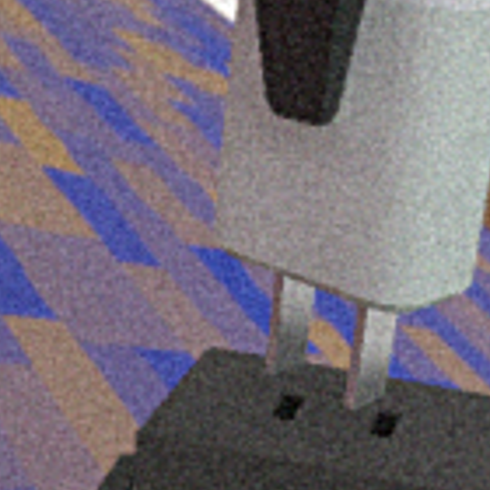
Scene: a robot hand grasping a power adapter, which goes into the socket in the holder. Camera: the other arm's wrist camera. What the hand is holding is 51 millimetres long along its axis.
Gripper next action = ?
Twist the power adapter 26° counterclockwise, as seen from its rear end. Move the power adapter 1.9 mm right and 1.3 mm farther from the camera. Then push it straight in.
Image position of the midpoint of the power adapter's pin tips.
[323, 385]
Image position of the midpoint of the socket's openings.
[335, 414]
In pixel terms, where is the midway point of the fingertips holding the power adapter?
[368, 109]
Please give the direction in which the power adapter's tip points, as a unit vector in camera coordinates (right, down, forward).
[-0.13, 0.86, 0.49]
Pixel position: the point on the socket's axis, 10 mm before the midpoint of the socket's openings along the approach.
[343, 341]
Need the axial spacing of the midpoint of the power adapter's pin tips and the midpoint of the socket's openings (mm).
4.4
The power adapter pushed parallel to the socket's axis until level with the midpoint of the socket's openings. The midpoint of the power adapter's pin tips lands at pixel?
[320, 417]
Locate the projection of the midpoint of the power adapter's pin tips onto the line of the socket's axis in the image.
[338, 382]
